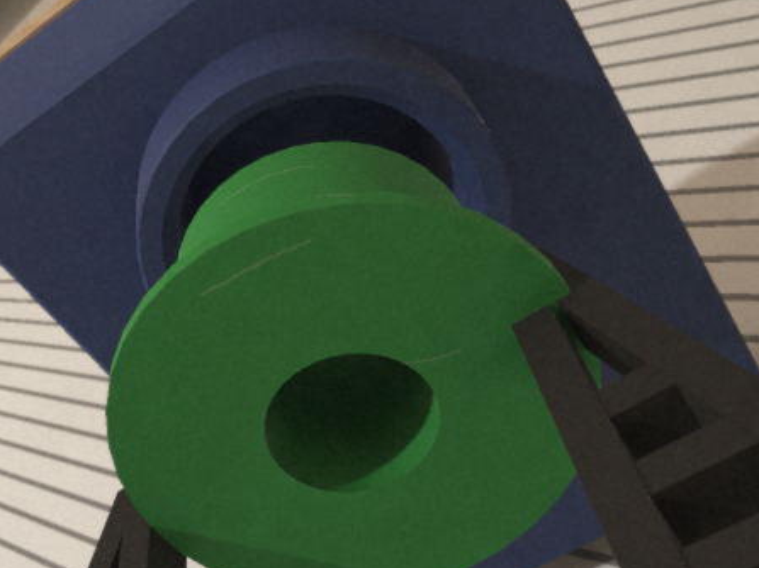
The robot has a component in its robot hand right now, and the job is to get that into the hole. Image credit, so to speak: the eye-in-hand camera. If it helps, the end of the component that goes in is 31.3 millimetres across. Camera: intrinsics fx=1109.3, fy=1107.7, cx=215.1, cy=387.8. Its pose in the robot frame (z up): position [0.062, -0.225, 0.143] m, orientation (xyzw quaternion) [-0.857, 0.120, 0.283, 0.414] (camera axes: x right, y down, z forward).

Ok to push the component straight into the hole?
No. Move the component 0.9 mm right and 2.4 mm farther from the camera. Then push it straight in.

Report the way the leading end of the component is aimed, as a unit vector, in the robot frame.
[-0.07, 1.00, -0.02]

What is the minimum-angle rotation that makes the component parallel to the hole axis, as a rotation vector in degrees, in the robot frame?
[1, 0, 1]

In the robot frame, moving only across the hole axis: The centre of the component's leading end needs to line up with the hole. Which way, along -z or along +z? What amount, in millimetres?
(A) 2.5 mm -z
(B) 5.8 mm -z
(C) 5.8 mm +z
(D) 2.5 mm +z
A

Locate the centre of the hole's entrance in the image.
(324, 241)

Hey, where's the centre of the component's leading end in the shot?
(326, 283)

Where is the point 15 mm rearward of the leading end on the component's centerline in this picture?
(340, 365)

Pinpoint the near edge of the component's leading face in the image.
(292, 147)

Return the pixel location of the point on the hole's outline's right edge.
(467, 204)

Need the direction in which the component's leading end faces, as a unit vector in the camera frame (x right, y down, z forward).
[-0.01, -0.58, 0.81]

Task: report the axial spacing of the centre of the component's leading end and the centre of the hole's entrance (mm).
12.8

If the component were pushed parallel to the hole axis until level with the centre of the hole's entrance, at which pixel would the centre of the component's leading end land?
(312, 225)

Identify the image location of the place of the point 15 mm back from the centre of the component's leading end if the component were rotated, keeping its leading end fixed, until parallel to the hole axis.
(345, 366)
